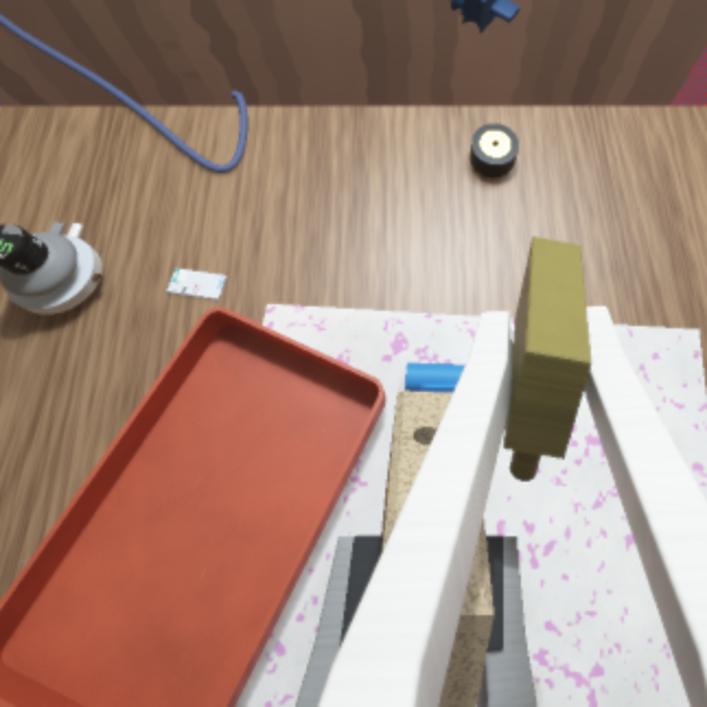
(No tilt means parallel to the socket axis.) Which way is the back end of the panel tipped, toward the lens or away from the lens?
Toward the lens
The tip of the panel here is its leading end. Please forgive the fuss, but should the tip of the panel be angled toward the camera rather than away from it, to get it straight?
Yes
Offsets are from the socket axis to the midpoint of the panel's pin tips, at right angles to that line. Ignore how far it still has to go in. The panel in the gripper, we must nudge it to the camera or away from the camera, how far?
To the camera, 13 mm.
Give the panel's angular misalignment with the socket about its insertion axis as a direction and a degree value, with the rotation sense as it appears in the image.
clockwise 9 deg
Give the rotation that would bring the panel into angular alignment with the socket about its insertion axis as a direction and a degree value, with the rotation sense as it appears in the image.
anticlockwise 9 deg
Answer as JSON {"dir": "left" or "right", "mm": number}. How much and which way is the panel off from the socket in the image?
{"dir": "right", "mm": 24}
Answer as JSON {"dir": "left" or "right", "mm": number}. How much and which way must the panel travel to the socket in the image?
{"dir": "left", "mm": 24}
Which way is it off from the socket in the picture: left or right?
Right
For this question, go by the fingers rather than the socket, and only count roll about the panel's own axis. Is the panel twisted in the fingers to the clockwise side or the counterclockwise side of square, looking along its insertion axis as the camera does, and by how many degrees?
the clockwise side, 2 degrees
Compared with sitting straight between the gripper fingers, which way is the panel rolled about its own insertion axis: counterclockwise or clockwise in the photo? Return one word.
clockwise
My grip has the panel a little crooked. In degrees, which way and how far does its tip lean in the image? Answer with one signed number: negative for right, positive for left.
2°
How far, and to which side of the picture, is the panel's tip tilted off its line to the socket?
2° to the left
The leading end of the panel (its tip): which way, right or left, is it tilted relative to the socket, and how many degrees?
Left, 2°
